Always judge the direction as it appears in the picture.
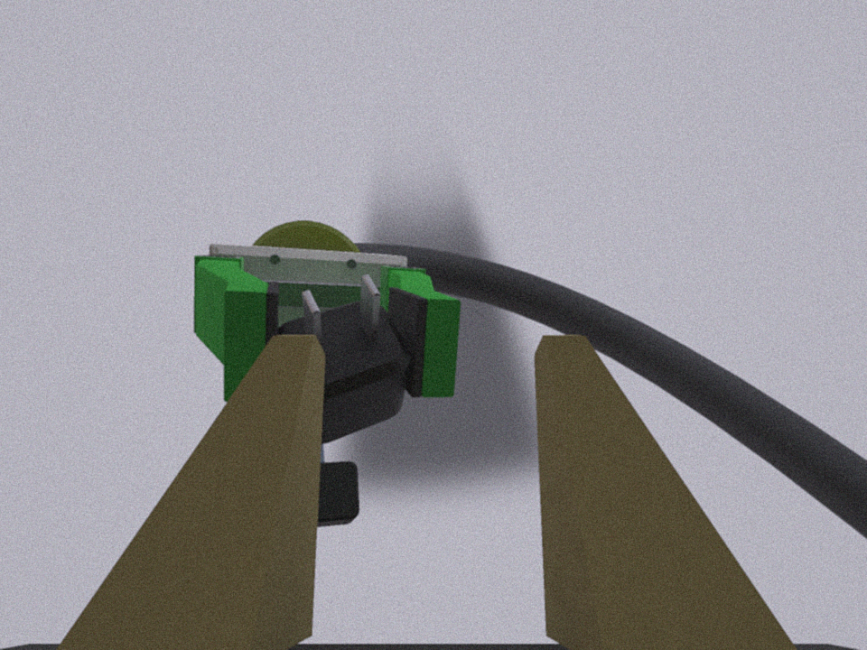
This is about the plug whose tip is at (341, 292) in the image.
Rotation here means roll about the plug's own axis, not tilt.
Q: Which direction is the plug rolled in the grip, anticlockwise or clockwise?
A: Anticlockwise

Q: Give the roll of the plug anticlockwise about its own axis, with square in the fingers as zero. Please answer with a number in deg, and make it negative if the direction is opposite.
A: 18
